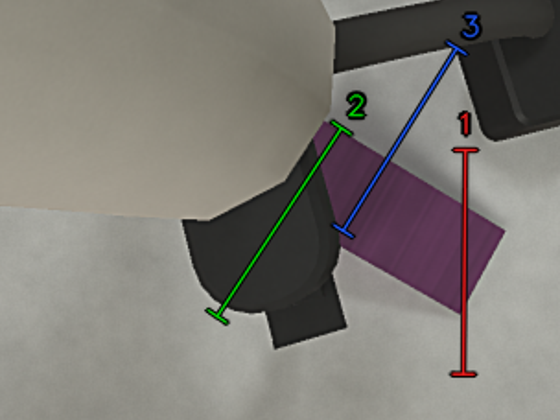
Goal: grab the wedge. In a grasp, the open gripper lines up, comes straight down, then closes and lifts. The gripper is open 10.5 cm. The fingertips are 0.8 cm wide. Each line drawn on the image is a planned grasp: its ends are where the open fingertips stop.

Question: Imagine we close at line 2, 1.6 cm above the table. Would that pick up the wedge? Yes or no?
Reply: Yes
